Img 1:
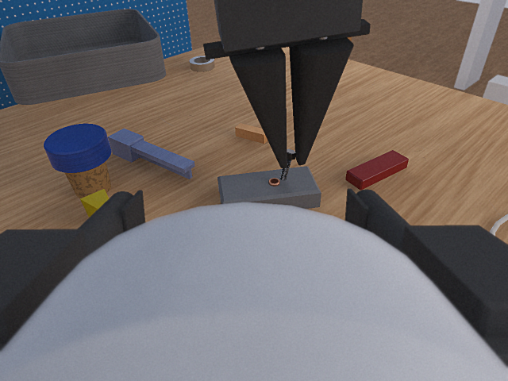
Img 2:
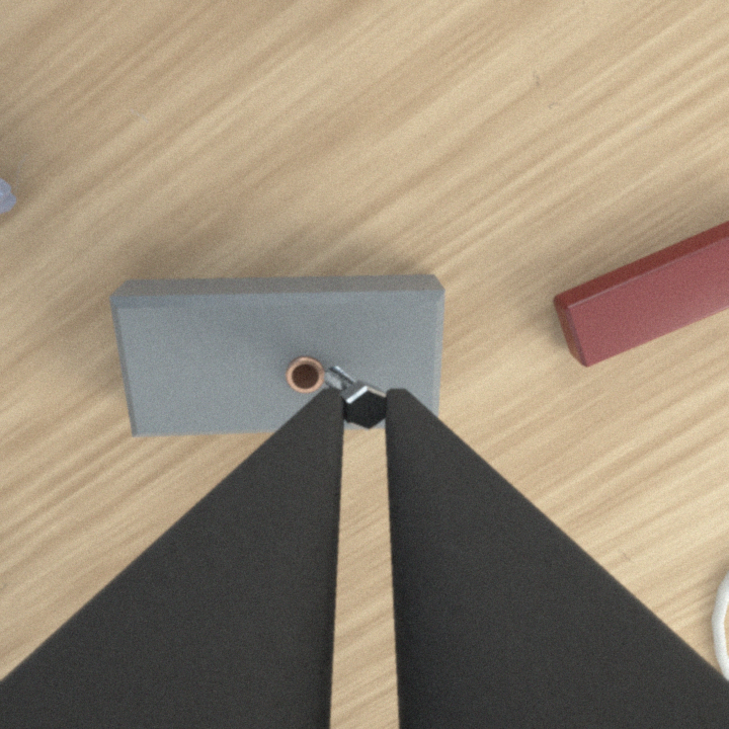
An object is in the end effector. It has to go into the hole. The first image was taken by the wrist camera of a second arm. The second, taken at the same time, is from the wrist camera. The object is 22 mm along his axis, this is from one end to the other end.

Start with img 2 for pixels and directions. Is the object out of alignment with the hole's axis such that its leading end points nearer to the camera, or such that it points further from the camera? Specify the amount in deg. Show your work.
Leading end at [334, 376]
20 mm back along its center line: [364, 406]
If it were straight, that would be at [337, 420]
The difference has a component of 11.5 px nearer to the camera
At about 4.76 px/mm, that's 11.5 / 4.76 = 2.4 mm
Its back end leans asin(2.4 / 20) = 7° that way, so its leading end points further from the camera
Final answer: 7° further
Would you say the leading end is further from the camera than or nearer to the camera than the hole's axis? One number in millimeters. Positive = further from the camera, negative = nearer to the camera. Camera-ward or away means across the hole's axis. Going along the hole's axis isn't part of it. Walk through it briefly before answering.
Img 2: leading end at [334, 376], hole at [305, 376]
Img 1: leading end at [282, 179], hole at [274, 181]
Let g be the gap along the axis, d the offset away from img 2's camera, and s the offset to the right in img 2
s ≈ 6.2 mm
In img 2 it looks -0.2 mm out along the axis: 0.41 g + 0.91 d - 0.05 s = -0.2
In img 1 it looks 1.5 mm out along the axis: 0.8 g - 0.59 d + 0.12 s = 1.5
Solving: g = 0.8 mm, d = -0.2 mm
Final answer: -0.2
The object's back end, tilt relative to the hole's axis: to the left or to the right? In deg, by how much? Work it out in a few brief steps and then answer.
Leading end at [334, 376]
20 mm back along its center line: [364, 406]
If it were straight, that would be at [337, 420]
The difference has a component of 27.4 px to the right
At about 5.34 px/mm, that's 27.4 / 5.34 = 5.1 mm
Its back end leans asin(5.1 / 20) = 15° that way, so its leading end points to the left
Final answer: 15° right
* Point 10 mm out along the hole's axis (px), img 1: [274, 169]
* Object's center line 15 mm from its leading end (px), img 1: [288, 160]
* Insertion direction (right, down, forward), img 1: [0.03, 0.79, 0.62]
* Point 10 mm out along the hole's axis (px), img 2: [304, 396]
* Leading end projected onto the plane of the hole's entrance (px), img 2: [333, 375]
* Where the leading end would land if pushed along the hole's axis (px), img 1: [282, 179]
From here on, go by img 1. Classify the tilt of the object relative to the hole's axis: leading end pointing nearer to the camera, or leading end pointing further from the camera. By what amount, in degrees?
10° nearer
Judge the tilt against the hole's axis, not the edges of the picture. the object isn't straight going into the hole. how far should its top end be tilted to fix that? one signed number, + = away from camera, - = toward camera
-10°
